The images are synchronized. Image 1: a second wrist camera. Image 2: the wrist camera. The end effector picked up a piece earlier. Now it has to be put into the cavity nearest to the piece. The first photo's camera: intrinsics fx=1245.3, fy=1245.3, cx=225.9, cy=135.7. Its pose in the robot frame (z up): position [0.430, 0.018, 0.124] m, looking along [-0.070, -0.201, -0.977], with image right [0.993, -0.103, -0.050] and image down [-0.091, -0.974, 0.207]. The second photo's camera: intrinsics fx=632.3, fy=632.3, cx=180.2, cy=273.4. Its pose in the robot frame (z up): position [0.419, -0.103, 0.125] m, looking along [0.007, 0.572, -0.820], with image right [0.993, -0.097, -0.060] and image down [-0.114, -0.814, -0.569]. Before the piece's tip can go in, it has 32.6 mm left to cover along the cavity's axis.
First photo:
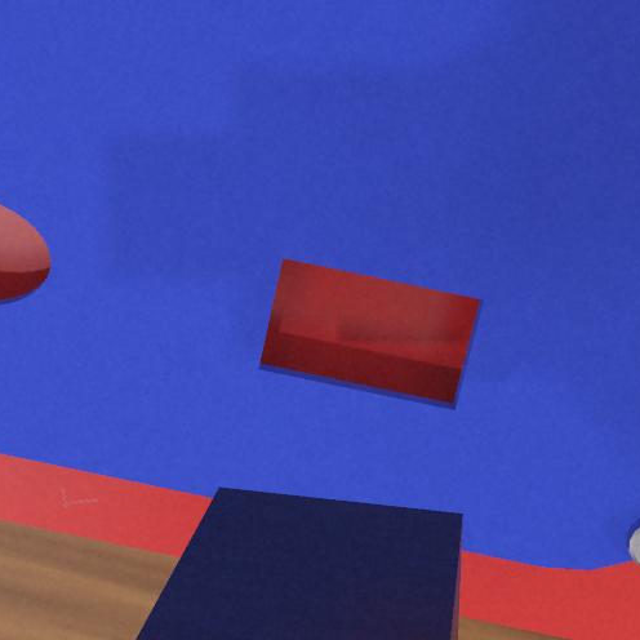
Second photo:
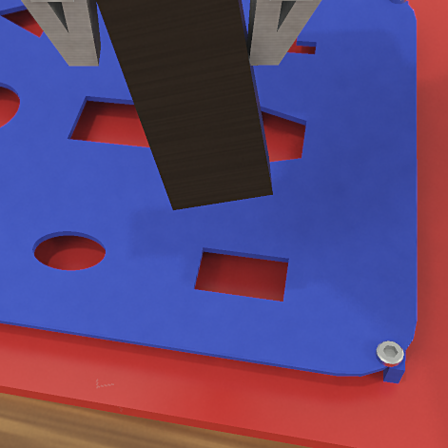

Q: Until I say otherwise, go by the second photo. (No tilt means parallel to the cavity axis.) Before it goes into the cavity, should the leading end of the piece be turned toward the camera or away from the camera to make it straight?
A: away
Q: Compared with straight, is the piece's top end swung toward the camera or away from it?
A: The top end is swung away from the camera.
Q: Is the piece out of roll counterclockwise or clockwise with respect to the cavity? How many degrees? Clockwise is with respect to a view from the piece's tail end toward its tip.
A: Counterclockwise, 11 deg
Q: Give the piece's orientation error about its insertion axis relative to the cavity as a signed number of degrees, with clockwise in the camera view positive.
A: -11°
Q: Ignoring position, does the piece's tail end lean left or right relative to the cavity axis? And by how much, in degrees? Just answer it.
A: Left, 10 deg
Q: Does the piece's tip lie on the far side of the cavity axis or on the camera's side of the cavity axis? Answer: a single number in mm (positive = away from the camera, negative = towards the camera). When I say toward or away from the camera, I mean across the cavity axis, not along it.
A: -4
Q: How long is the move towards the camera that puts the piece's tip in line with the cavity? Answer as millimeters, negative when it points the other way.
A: -4
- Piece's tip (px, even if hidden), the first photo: (337, 558)
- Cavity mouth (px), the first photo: (369, 335)
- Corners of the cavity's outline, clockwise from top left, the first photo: (282, 258), (483, 299), (455, 410), (258, 369)
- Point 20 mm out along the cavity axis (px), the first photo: (385, 426)
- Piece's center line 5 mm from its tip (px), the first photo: (327, 594)
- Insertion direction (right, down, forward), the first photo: [0.05, -0.21, 0.98]
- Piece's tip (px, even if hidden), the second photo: (222, 185)
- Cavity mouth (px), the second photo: (241, 273)
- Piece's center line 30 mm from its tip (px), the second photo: (180, 29)
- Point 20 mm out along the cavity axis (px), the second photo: (243, 214)
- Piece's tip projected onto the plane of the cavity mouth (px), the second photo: (222, 289)
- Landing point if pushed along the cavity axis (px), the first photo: (325, 374)
